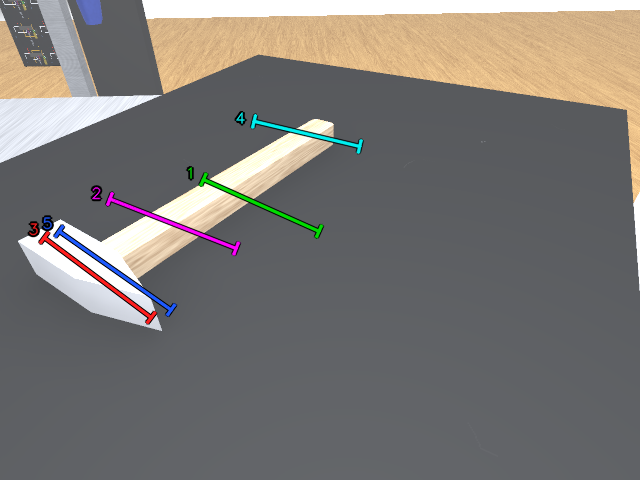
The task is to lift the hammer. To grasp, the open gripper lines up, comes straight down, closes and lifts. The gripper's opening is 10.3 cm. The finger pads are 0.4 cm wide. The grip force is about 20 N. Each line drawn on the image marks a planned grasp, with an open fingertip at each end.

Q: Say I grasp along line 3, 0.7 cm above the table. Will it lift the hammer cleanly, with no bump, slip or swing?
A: No
